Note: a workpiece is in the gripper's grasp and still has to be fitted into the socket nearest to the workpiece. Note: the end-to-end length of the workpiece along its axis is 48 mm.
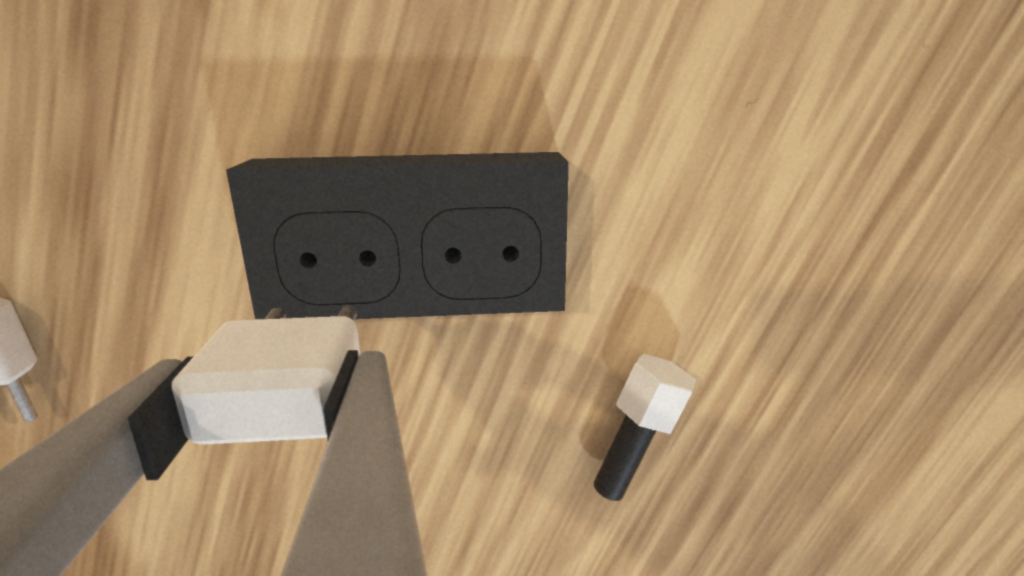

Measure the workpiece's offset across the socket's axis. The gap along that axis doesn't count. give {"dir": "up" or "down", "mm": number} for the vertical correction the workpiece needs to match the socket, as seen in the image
{"dir": "up", "mm": 4.2}
